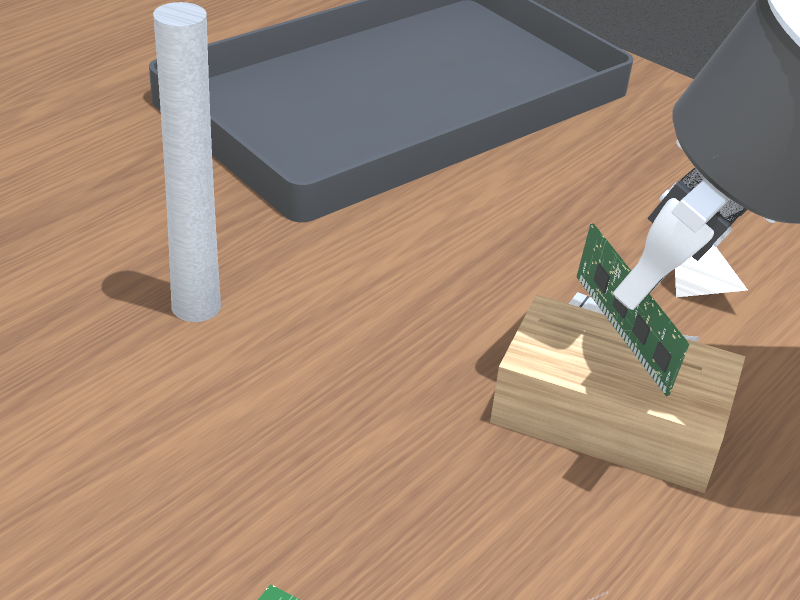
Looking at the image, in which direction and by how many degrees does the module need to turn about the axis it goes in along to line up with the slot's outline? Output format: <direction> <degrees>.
counterclockwise 42
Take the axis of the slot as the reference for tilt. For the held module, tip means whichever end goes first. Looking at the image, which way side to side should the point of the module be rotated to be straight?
Right
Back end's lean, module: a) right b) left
a
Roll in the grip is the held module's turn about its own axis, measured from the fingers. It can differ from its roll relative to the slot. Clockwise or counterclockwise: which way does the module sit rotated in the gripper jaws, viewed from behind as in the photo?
Clockwise
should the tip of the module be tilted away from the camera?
no
